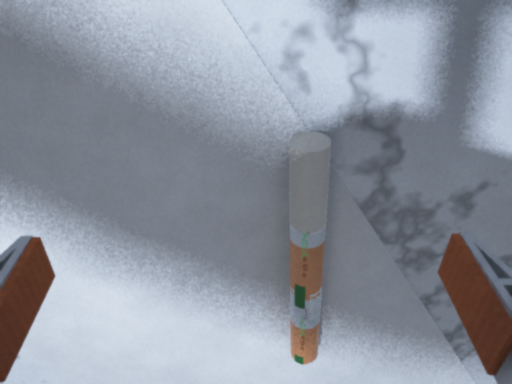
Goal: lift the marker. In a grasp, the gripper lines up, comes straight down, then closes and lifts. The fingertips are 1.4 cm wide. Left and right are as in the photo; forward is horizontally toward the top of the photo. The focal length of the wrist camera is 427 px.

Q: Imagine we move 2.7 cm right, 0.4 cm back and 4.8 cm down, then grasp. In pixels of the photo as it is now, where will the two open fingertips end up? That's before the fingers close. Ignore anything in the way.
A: [182, 164] and [465, 163]

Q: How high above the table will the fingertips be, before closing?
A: 2.7 cm

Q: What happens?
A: The fingers miss it, and close on air.
